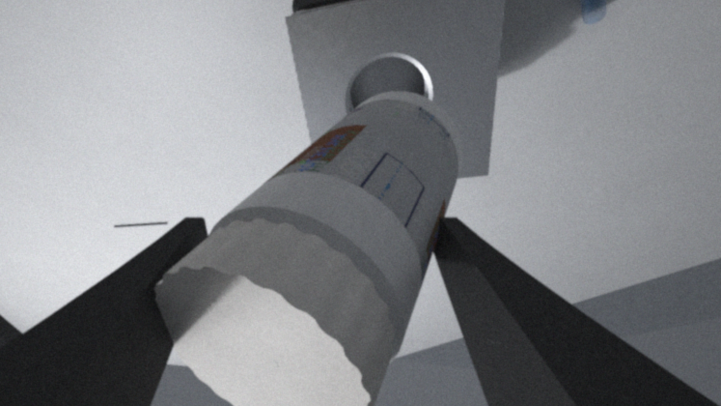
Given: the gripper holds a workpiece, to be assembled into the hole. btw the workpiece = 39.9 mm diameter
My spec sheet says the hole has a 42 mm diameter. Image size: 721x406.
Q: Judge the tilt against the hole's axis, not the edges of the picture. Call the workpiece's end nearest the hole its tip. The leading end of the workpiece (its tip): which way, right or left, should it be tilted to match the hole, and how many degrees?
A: Left, 18°
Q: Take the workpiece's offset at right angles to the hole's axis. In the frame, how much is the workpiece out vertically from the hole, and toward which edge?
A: 7.1 mm, toward the top edge
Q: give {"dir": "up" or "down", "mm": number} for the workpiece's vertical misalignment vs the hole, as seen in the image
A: {"dir": "up", "mm": 7.1}
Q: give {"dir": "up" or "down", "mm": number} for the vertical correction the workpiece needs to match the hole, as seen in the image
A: {"dir": "down", "mm": 7.1}
